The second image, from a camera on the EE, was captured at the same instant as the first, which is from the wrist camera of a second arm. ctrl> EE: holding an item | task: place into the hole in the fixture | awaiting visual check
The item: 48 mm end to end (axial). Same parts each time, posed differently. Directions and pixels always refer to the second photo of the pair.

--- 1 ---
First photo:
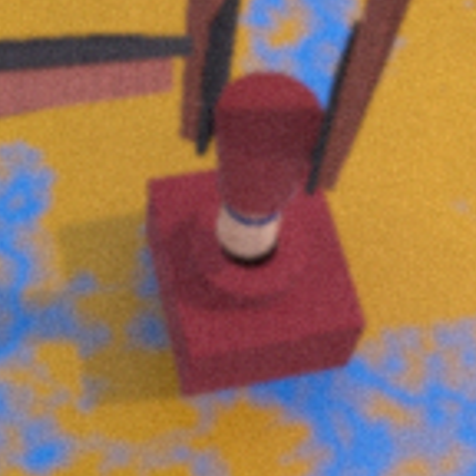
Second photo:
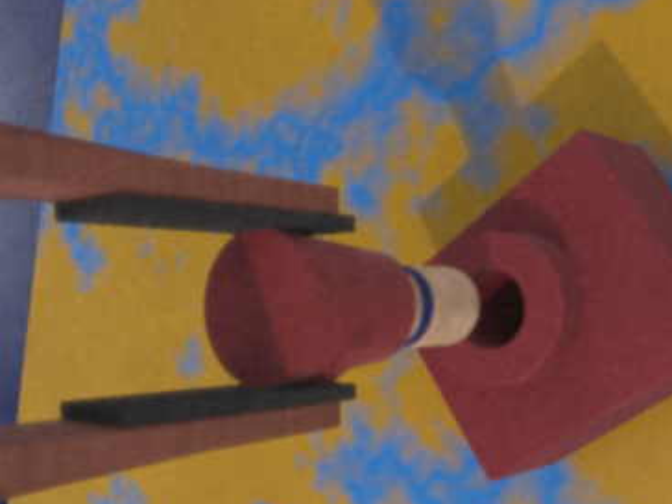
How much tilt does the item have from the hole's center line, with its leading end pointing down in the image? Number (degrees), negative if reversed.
0.0

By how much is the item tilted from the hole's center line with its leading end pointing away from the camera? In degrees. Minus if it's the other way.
0.0

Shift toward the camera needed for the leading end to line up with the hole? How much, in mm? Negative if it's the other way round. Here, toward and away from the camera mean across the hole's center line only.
2.8

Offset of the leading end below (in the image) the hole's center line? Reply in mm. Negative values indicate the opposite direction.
-0.7
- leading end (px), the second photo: [446, 306]

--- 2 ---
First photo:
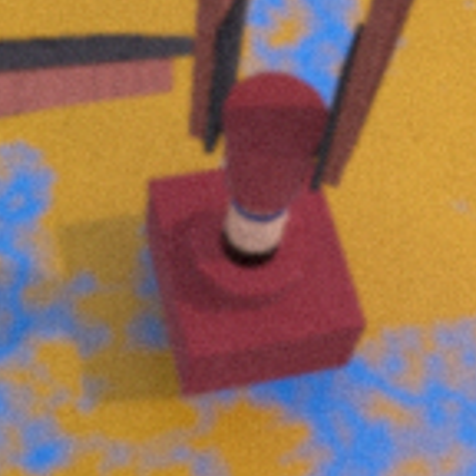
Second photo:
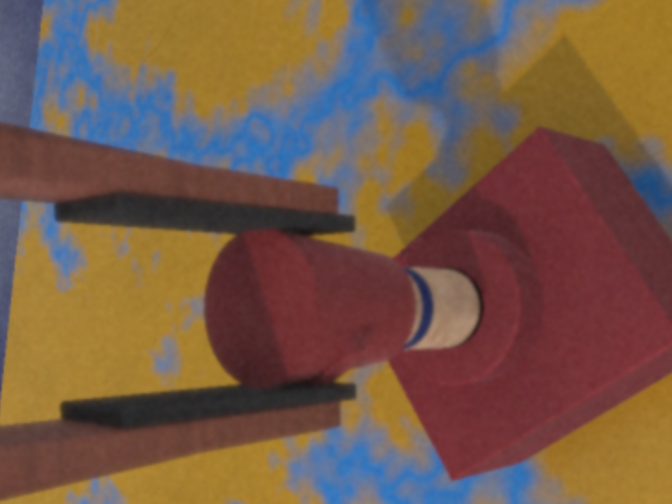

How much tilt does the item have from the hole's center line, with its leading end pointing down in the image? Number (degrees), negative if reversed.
0.5

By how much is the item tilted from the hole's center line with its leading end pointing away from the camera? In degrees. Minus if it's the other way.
0.0

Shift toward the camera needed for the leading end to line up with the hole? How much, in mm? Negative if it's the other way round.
-2.2

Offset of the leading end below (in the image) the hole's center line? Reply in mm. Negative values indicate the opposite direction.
0.2
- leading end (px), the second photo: [446, 308]

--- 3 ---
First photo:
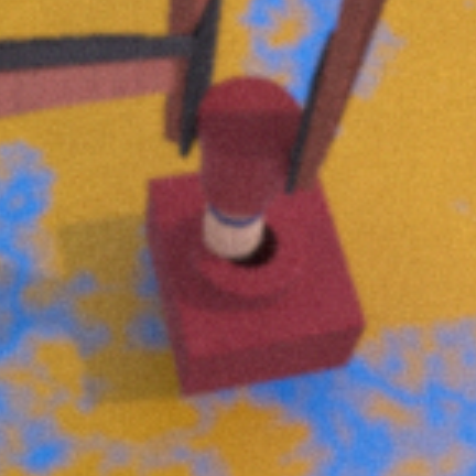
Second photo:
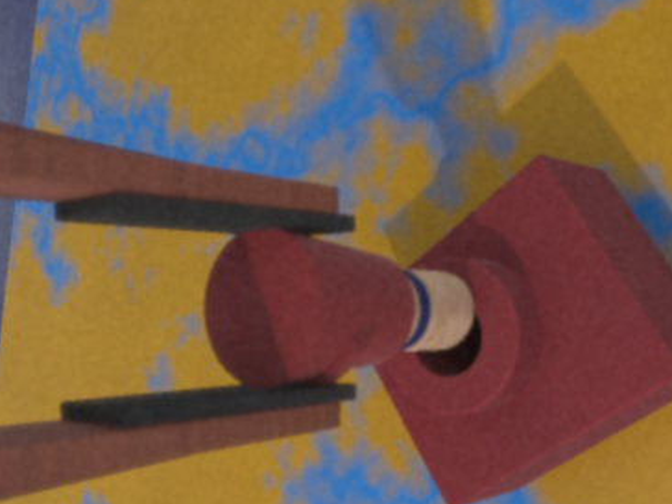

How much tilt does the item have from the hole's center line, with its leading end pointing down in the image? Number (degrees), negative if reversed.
0.8

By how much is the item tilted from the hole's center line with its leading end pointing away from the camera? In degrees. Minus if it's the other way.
1.5

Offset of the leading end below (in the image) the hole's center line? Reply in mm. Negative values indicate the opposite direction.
-4.7
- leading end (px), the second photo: [441, 310]
